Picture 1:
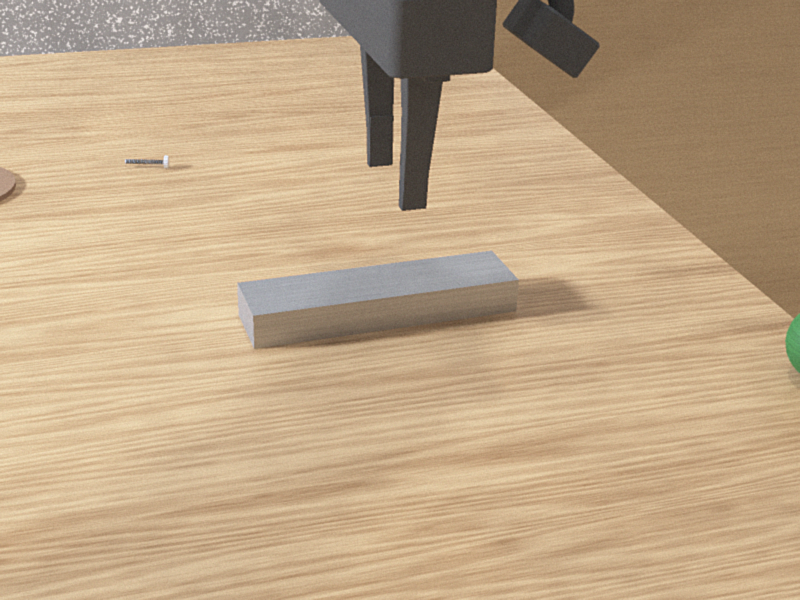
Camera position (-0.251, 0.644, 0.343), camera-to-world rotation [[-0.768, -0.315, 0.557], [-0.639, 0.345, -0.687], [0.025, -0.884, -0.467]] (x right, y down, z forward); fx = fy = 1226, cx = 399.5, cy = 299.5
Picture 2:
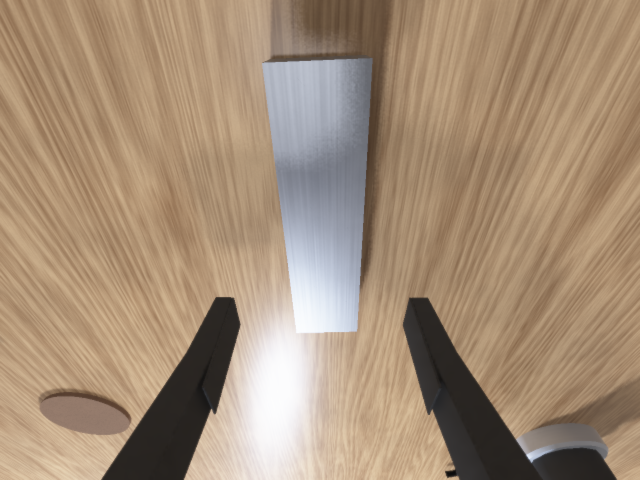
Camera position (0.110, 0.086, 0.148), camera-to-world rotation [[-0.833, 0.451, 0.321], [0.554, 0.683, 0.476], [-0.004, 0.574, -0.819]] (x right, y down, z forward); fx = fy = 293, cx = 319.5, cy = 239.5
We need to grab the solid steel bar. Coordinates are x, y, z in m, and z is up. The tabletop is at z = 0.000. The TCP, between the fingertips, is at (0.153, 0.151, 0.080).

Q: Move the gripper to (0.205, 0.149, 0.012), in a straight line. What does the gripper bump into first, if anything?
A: The solid steel bar

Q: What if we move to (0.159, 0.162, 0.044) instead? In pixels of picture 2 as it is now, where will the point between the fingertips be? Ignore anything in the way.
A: (323, 269)

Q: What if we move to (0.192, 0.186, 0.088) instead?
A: (291, 407)

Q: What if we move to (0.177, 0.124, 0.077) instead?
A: (217, 285)
